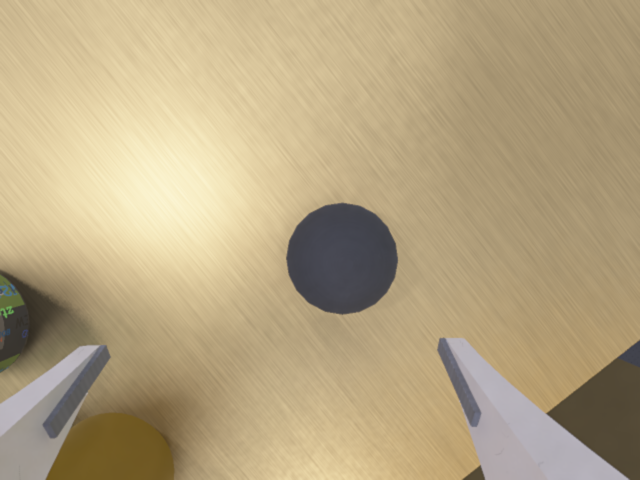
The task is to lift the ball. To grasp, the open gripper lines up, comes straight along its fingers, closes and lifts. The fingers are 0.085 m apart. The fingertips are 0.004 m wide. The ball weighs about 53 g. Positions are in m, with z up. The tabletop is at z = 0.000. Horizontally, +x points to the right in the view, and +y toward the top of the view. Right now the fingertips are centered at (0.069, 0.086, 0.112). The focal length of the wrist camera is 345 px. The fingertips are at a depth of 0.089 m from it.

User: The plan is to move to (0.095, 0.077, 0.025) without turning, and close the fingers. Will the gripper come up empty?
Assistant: Yes.

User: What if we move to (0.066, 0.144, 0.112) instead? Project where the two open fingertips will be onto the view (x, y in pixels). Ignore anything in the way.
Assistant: (94, 125) and (432, 122)

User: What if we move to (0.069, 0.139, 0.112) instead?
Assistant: (104, 144) and (440, 141)

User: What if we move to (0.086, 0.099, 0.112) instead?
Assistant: (175, 299) and (502, 293)

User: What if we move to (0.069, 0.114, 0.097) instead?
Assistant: (136, 241) and (421, 237)
